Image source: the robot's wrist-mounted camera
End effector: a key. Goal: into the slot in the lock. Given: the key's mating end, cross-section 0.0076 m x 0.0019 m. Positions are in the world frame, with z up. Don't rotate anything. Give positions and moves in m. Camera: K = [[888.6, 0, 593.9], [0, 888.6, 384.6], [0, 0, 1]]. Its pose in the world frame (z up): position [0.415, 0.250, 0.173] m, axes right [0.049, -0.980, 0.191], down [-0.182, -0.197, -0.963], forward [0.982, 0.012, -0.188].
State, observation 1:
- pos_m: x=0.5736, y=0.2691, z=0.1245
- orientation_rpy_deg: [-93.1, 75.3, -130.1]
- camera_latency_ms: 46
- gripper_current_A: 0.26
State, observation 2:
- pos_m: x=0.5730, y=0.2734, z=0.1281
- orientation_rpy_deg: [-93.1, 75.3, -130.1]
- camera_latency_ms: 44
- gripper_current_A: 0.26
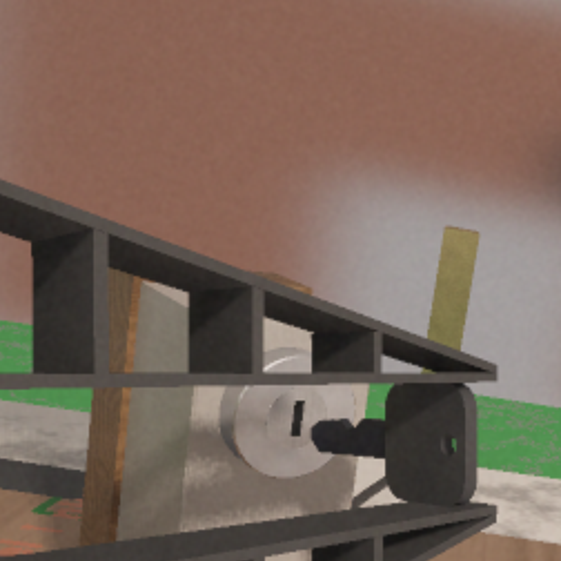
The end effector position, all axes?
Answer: x=0.5730, y=0.2734, z=0.1281
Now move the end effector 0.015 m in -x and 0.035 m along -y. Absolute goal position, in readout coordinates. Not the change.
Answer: x=0.5580, y=0.2384, z=0.1281
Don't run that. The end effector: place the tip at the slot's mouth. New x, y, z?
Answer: x=0.5780, y=0.2791, z=0.1289
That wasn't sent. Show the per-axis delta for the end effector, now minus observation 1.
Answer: x=-0.0006, y=0.0043, z=0.0036
